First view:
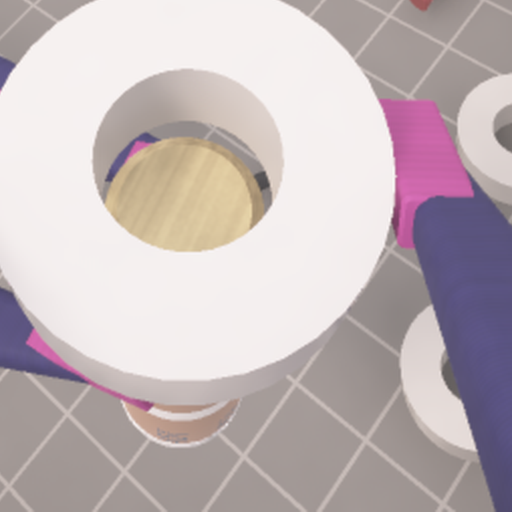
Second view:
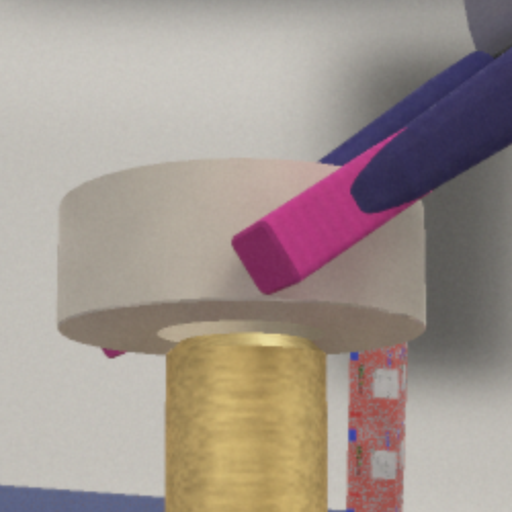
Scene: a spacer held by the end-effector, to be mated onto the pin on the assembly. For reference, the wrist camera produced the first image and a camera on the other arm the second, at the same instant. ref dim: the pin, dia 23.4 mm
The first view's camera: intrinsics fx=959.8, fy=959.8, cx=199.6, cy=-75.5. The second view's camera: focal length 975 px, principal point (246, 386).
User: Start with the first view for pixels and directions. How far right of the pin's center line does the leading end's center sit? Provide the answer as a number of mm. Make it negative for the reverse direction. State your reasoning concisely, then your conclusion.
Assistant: Leading end at (187, 201), pin at (184, 208)
Gap along the axis ≈ 1.3 mm
Pushed straight on, it lands at (187, 204)
Its miss has a component of 2.4 px right
Scale that way ≈ 6.94 px/mm
Offset = 2.4 / 6.94 = 0.3 mm
Final answer: 0.3

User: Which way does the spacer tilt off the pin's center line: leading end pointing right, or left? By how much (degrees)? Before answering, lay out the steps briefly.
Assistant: Leading end at (187, 201)
10 mm back along its center line: (187, 176)
If it were straight, that would be at (187, 176)
The difference has a component of 0.0 px right
At about 7.43 px/mm, that's 0.0 / 7.43 = 0.0 mm
Its rear end leans asin(0.0 / 10) = 0° that way
Final answer: 0°

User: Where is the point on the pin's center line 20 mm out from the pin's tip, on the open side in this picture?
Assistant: (185, 156)

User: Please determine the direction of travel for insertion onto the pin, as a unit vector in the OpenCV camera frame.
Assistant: [-0.02, 0.57, 0.82]

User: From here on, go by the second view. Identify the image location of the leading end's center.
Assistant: (241, 334)

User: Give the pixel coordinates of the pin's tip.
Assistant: (246, 343)

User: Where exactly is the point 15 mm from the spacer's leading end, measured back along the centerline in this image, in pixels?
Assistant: (241, 234)

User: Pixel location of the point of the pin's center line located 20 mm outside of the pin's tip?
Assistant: (246, 209)

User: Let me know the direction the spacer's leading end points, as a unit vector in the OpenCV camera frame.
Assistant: [0.00, 0.99, -0.10]

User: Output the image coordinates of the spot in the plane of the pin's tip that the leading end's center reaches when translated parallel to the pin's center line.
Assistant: (241, 343)

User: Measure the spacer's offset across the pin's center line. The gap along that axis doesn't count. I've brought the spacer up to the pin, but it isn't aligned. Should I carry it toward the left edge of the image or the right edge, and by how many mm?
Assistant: The right edge, 0.7 mm

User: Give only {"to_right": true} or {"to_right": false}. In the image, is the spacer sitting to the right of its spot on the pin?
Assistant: {"to_right": false}
